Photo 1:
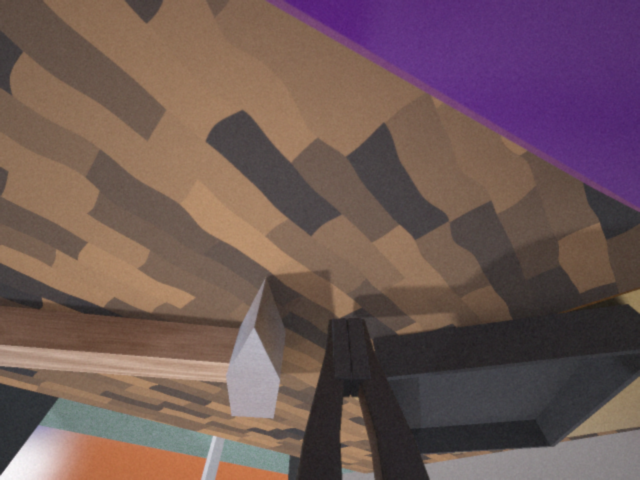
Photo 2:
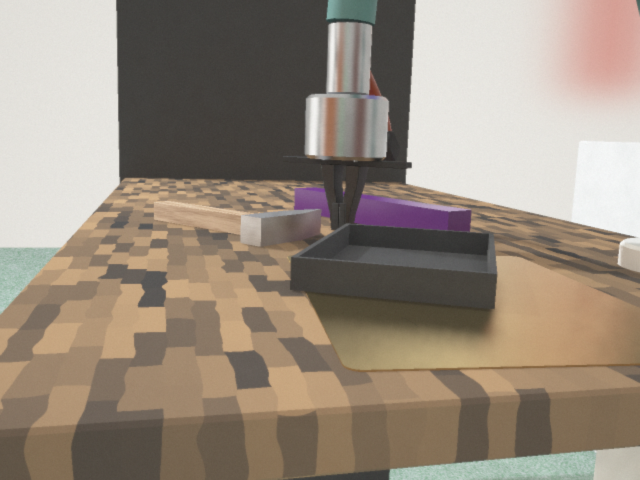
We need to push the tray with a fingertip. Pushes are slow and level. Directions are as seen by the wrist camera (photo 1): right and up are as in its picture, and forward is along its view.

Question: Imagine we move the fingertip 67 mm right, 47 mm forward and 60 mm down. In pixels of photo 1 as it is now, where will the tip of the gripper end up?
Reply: (434, 390)

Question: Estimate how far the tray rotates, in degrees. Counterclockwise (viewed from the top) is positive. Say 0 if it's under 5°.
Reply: 7
